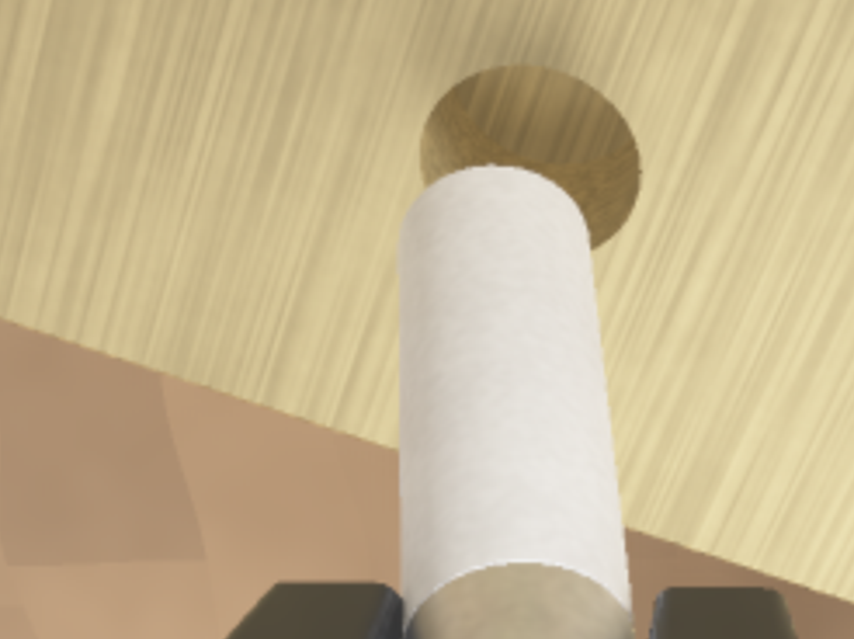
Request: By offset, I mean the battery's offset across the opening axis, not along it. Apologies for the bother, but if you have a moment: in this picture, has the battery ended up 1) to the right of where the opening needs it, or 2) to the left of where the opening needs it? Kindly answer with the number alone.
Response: 2

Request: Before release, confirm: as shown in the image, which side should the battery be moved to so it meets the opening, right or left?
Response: Right

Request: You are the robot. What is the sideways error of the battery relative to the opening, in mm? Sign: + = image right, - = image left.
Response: -0.9 mm

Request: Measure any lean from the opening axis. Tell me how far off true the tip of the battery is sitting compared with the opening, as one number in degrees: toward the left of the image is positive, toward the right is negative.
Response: 10°

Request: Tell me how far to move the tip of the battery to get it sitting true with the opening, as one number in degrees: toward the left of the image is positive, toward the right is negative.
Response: -10°
